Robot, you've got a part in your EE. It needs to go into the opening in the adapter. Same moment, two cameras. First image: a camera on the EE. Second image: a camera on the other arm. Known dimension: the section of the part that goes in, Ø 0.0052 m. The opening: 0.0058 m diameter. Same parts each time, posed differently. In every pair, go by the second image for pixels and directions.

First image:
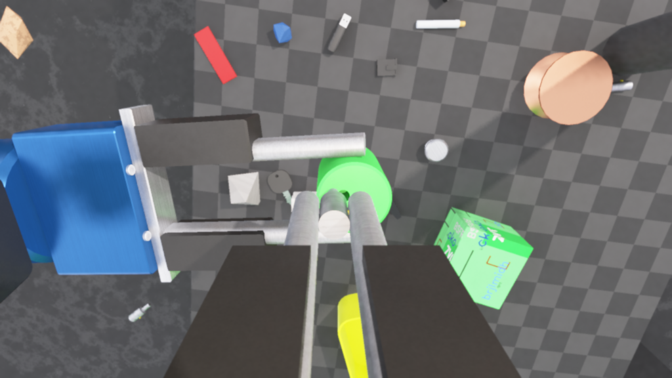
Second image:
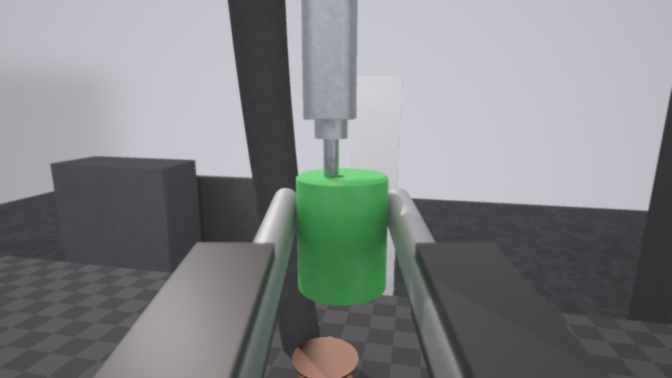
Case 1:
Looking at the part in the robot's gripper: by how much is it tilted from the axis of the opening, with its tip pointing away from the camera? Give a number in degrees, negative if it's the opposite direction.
0
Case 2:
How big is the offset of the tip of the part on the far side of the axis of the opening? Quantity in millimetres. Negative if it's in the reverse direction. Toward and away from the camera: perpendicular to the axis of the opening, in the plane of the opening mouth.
-4
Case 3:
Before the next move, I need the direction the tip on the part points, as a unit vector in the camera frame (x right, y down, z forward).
[0.00, 0.98, 0.20]
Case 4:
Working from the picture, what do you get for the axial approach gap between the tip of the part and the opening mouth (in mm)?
0

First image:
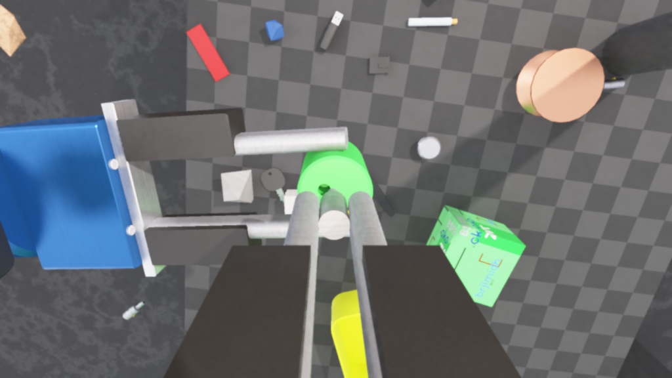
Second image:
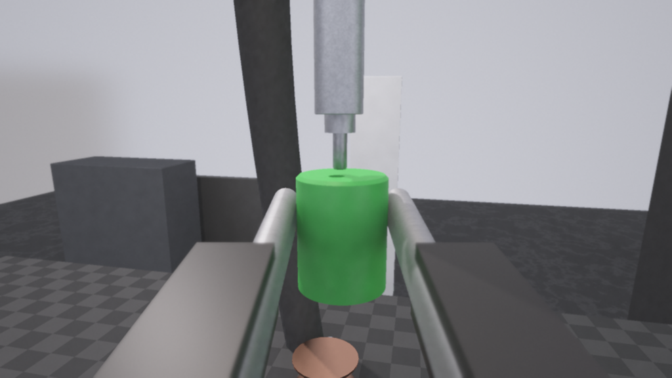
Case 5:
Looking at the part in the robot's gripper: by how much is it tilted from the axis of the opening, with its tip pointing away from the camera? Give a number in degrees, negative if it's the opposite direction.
0
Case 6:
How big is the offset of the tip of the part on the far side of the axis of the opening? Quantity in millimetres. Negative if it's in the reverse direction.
4
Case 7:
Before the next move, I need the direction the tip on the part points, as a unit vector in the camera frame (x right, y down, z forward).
[0.00, 0.98, 0.20]
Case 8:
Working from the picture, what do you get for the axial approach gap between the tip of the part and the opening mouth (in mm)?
2

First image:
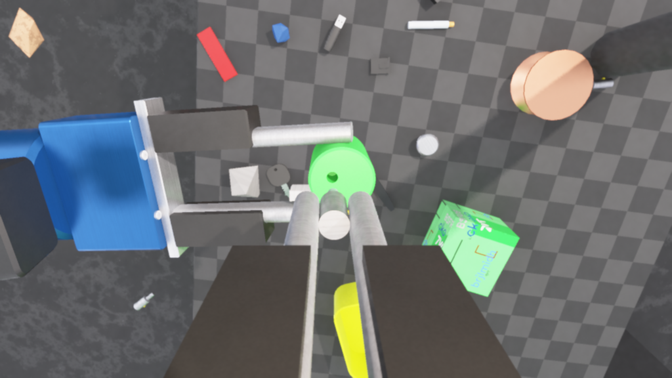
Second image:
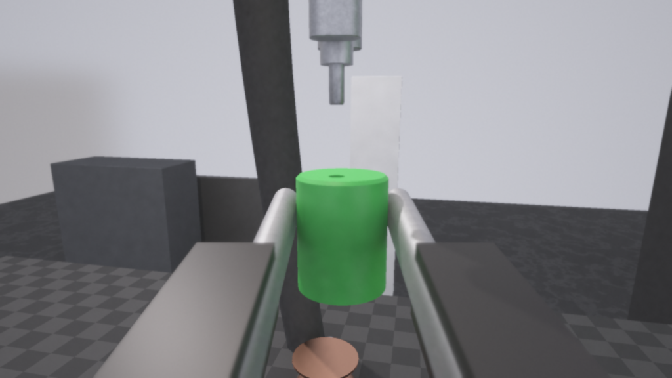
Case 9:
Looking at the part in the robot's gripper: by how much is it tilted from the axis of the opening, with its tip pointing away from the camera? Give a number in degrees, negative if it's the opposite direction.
0
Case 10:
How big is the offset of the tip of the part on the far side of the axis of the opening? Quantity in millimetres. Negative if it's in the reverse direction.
0
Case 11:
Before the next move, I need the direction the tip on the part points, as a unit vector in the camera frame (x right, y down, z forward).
[0.00, 0.98, 0.20]
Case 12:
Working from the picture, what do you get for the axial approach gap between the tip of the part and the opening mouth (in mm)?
24

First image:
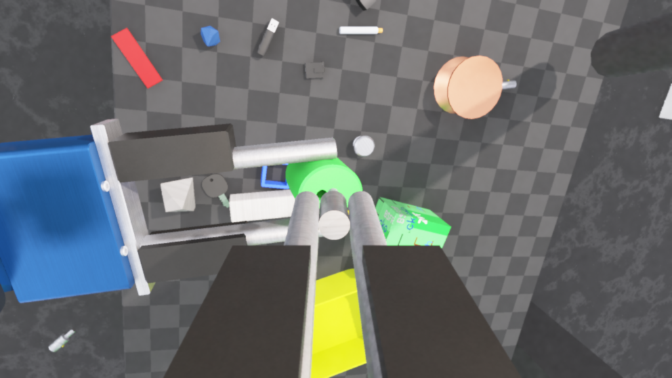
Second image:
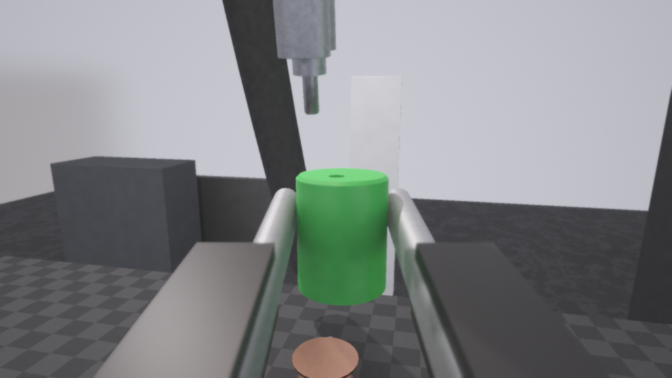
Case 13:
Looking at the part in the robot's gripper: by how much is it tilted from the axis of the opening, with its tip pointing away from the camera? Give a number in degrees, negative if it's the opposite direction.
14
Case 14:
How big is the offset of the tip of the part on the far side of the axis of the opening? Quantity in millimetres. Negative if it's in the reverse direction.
1
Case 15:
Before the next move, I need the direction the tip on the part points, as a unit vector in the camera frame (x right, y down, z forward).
[0.03, 0.90, 0.43]
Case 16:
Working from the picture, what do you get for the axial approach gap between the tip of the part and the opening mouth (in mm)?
22

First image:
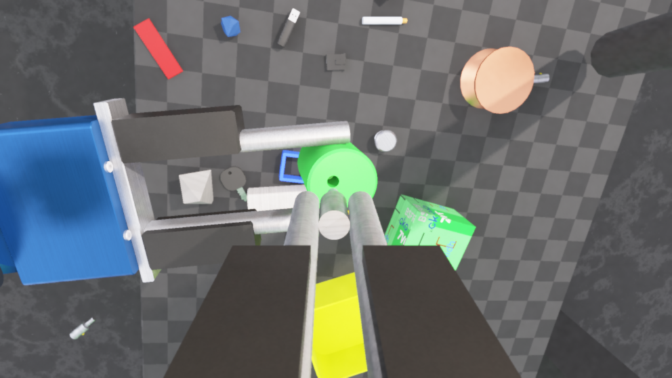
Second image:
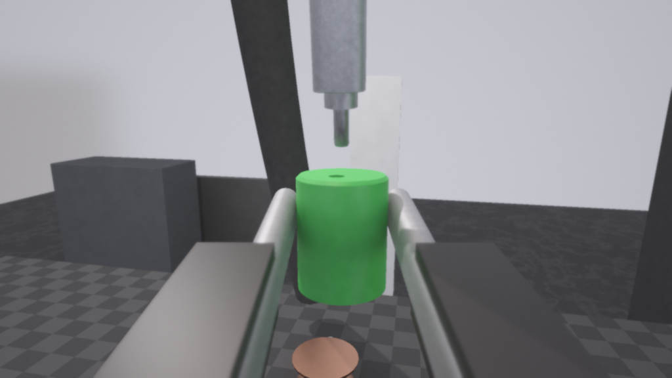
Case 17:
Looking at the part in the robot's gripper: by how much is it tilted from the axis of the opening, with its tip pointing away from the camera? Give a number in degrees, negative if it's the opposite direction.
10
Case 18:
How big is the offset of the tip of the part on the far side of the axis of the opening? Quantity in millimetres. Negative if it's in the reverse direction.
-2
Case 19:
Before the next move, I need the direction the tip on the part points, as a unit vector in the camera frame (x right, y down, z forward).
[0.02, 0.93, 0.37]
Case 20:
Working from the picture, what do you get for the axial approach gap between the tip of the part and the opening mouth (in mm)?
11
